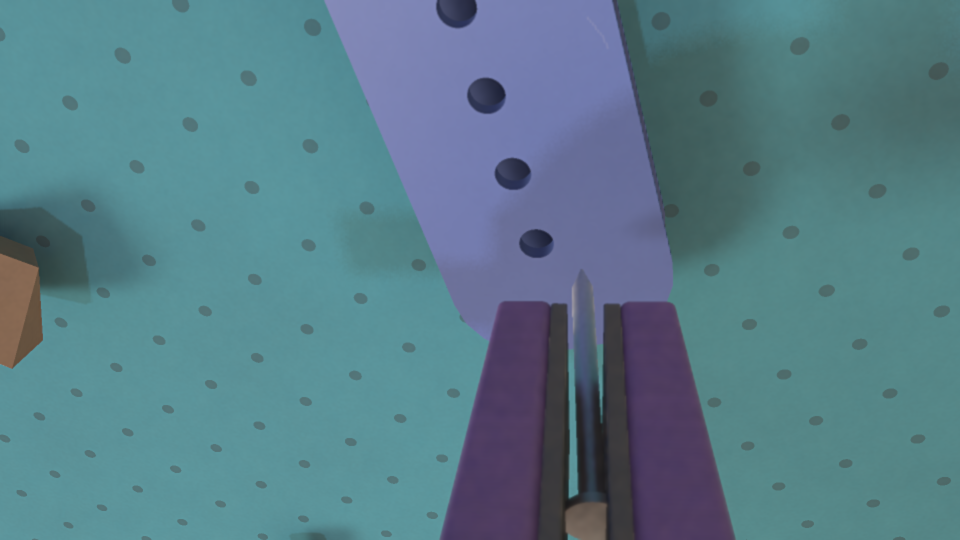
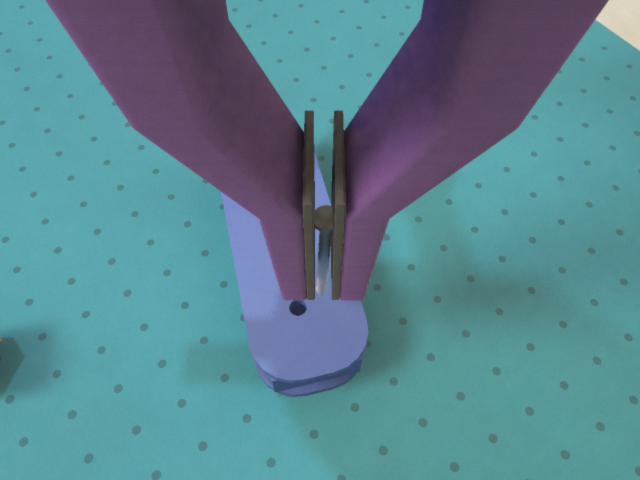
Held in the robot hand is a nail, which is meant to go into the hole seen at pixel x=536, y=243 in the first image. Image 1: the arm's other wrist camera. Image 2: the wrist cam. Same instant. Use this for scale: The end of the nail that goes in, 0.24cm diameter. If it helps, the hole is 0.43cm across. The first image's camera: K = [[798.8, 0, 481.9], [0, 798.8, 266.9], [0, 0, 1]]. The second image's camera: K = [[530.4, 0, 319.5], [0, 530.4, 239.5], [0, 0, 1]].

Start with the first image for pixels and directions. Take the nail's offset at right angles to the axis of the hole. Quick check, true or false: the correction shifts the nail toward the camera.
False
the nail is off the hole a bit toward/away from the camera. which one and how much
toward, 0.7 mm
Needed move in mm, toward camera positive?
-0.7 mm
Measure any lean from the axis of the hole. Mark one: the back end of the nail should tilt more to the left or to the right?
left
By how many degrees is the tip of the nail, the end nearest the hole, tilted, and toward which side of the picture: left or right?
1.8° to the left
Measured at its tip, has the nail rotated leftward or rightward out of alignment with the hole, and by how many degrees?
Leftward, 1.8°
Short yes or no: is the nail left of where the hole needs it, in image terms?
No
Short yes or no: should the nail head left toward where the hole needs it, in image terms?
Yes
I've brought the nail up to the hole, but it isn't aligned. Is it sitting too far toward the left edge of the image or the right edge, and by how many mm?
The right edge, 5.6 mm
